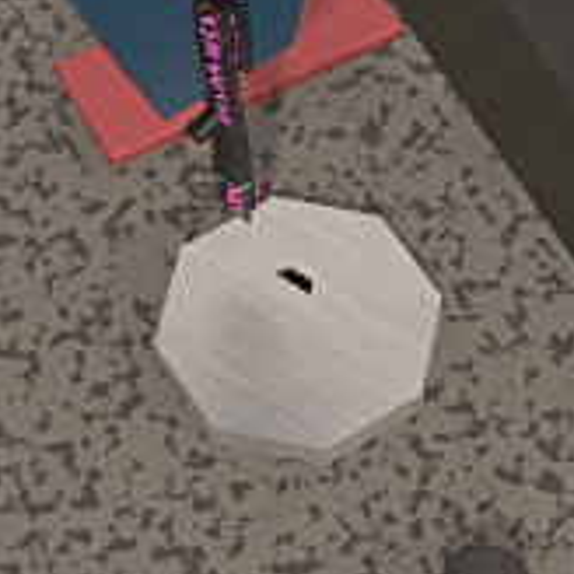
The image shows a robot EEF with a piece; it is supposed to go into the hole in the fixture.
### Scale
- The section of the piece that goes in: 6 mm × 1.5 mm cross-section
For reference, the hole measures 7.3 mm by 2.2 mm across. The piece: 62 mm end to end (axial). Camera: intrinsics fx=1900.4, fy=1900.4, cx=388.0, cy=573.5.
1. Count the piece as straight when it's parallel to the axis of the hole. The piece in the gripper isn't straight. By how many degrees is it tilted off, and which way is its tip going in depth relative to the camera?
2.4°, tip away from the camera
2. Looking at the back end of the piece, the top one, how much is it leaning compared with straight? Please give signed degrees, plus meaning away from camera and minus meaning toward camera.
-2.4°
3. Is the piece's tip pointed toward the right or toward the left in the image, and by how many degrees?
Toward the right, 2.0°
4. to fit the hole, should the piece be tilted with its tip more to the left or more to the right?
left
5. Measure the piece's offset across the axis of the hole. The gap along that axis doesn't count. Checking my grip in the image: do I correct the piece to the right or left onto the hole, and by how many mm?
Right, 9 mm
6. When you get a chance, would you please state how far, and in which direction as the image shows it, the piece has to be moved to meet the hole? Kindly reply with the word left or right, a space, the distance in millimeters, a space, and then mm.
right 9 mm
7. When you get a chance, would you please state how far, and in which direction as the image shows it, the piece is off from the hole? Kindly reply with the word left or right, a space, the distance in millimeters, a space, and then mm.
left 9 mm
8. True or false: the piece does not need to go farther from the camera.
True
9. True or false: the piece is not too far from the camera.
False
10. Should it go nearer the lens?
Yes
